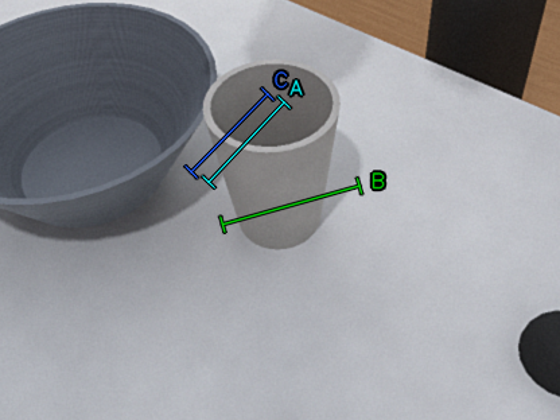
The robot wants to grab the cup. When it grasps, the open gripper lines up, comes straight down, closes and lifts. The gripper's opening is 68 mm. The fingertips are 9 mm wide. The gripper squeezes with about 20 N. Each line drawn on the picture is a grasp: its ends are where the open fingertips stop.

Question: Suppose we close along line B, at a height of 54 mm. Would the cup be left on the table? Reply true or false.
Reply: true
